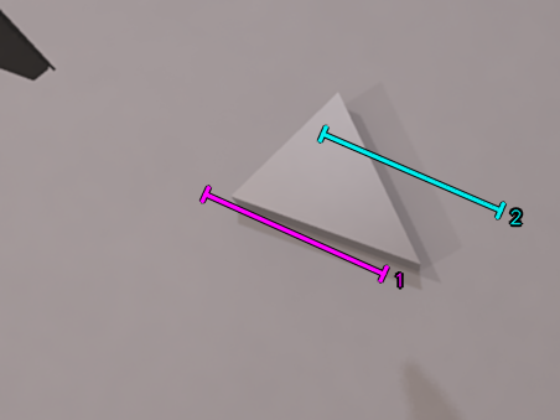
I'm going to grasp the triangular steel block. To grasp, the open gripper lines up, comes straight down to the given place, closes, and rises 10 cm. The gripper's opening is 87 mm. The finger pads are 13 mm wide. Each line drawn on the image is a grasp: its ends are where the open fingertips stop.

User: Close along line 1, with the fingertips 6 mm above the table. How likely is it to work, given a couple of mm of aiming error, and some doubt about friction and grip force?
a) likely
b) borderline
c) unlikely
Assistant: c
